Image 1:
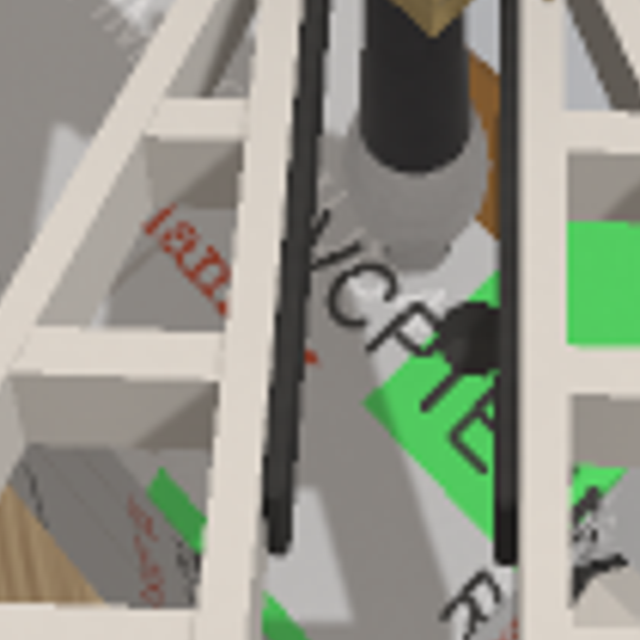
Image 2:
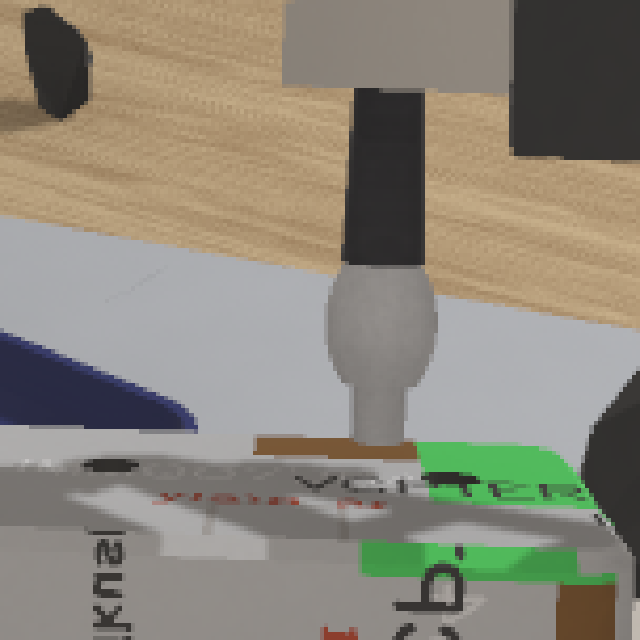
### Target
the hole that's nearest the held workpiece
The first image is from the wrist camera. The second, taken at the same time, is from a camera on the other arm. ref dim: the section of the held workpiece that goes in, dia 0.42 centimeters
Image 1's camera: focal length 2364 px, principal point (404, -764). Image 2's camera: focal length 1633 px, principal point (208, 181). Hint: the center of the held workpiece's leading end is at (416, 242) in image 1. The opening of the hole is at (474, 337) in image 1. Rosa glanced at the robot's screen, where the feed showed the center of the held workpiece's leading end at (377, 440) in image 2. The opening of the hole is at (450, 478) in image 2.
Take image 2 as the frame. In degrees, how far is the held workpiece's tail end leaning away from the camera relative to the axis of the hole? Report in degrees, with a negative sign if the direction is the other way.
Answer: 0
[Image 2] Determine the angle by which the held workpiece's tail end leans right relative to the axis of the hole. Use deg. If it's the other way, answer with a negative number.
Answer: 0
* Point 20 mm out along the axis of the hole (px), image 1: (477, 165)
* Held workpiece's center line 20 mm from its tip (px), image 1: (414, 64)
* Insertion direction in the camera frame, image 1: [0.01, 0.77, 0.64]
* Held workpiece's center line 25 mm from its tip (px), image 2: (387, 121)
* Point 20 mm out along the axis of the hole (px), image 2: (459, 222)
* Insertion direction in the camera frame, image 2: [-0.03, 1.00, 0.06]
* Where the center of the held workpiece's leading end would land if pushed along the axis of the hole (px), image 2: (376, 473)
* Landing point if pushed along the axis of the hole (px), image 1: (417, 263)
